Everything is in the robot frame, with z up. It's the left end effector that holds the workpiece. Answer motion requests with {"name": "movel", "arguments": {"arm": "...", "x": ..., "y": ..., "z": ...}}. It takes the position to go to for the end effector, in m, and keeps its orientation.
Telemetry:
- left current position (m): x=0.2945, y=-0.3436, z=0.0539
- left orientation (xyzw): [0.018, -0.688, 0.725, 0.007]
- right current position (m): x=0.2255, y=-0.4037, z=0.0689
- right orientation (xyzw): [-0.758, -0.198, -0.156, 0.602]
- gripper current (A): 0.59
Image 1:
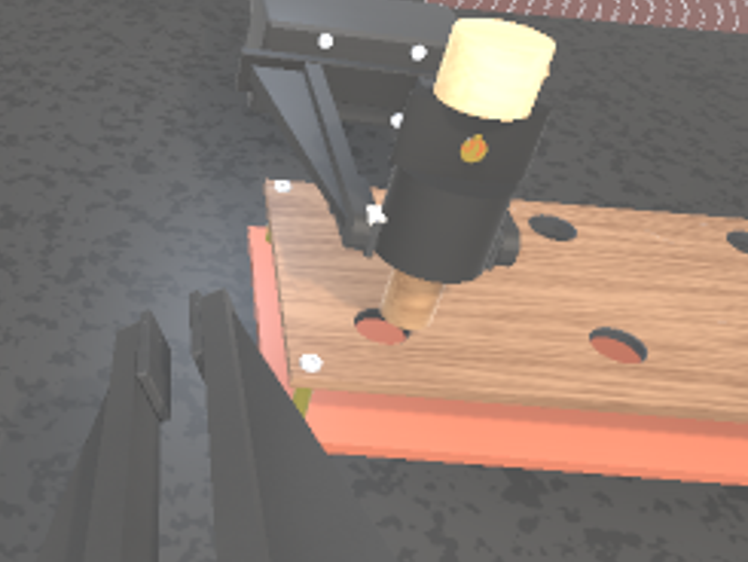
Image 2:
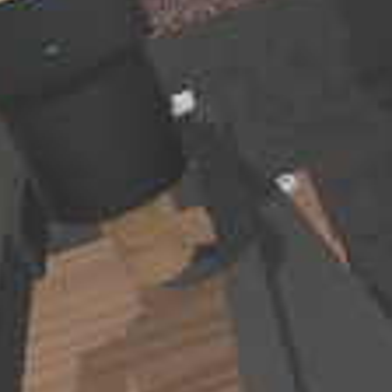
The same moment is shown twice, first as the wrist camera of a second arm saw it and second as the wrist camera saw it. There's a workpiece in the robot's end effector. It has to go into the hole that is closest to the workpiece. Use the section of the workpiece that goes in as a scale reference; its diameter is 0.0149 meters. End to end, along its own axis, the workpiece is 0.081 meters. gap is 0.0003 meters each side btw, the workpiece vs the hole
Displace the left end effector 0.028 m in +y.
{"name": "movel", "arguments": {"arm": "left", "x": 0.2945, "y": -0.3156, "z": 0.0539}}
